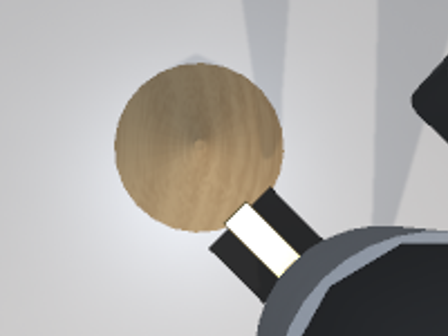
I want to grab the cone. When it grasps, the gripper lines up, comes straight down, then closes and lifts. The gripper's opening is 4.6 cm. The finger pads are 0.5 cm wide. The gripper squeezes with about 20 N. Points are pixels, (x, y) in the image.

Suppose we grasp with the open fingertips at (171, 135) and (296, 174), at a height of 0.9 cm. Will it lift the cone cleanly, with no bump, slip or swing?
No.
